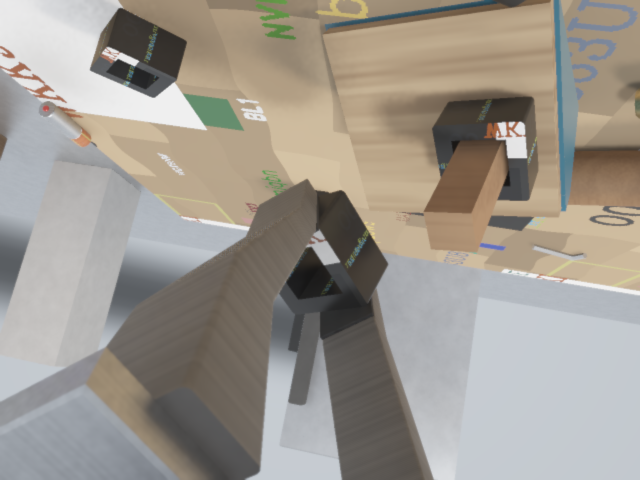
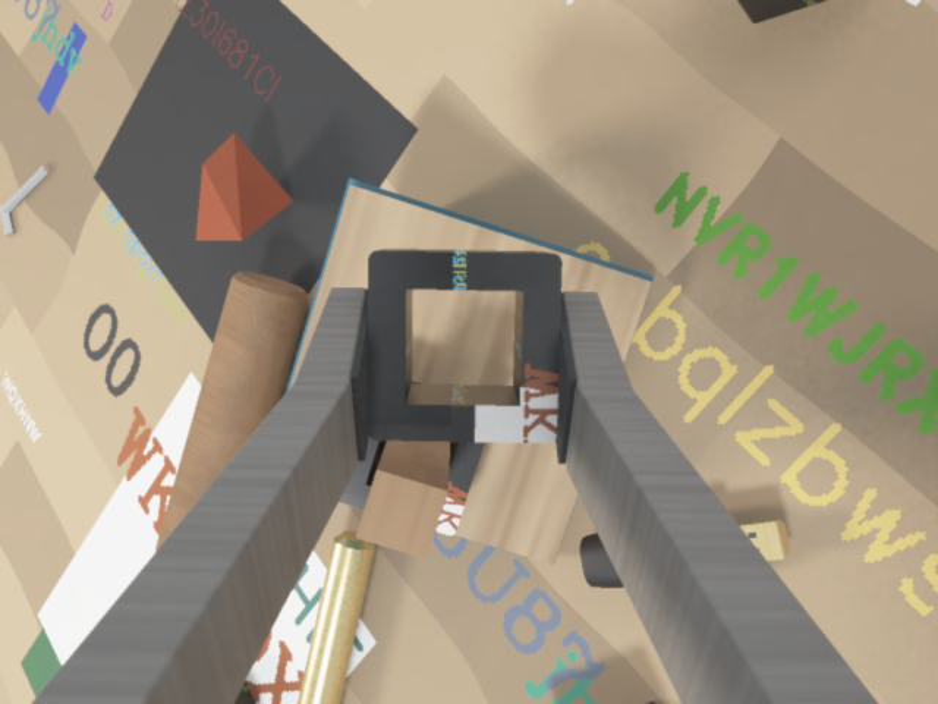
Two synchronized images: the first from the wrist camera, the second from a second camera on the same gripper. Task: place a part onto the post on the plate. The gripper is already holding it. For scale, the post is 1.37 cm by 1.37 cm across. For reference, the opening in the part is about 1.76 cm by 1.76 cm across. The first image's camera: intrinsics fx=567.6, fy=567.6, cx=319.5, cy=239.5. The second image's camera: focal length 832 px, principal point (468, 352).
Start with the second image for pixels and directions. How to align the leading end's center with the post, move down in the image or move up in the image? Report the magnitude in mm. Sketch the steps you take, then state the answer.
Leading end at (463, 334), post at (401, 514)
Gap along the axis ≈ 6.1 mm
Pushed straight on, it lands at (463, 330)
Its miss has a component of 184.0 px up in the image
Scale that way ≈ 5.35 px/mm
Offset = 184.0 / 5.35 = 34.4 mm
=> down, 34.4 mm
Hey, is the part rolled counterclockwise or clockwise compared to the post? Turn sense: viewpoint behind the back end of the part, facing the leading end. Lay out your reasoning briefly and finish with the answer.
Across its leading end, its midline runs from (379, 333) to (547, 336)
Matched to the post, that would run from (382, 309) to (543, 359)
So it's rolled about 17° counterclockwise
=> counterclockwise
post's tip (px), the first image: (450, 232)
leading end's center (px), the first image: (329, 236)
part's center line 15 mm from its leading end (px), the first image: (308, 268)
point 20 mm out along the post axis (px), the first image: (429, 278)
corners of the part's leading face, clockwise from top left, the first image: (271, 209), (343, 188), (390, 265), (318, 277)
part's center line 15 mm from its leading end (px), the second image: (463, 346)
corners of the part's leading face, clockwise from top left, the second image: (379, 248), (550, 251), (544, 418), (378, 415)
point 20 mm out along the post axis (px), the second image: (393, 555)
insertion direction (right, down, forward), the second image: [-0.01, -0.14, 0.99]
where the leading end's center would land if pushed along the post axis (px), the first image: (337, 225)
